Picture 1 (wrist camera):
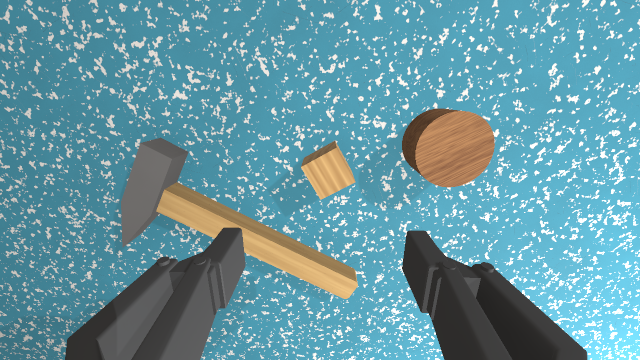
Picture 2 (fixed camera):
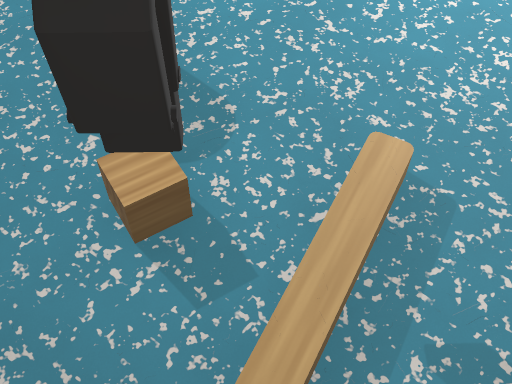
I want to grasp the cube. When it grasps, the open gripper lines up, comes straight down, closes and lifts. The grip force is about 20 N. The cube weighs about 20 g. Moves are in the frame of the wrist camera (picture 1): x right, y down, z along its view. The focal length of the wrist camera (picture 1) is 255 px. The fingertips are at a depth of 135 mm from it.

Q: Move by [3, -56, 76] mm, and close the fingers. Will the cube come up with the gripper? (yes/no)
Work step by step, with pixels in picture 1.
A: Open fingertips: [275, 156] and [377, 157]
Their height above the table: 20 mm
Way in: clear.
The fingers overlap it by 12 mm from their tips.
Width at the pads: 40 mm
Once gripped, the pads press on it about 10° from head-on.
Weight: about 20 g
Center of mass: [328, 169], 10 mm horizontally from the middle of where it's gripped
The pads can hold that.
Answer: yes

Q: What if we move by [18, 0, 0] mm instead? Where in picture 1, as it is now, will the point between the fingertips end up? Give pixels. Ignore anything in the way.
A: [357, 249]

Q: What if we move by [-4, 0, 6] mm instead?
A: [315, 246]

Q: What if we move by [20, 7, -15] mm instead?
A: [366, 271]

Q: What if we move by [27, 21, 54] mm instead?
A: [358, 257]
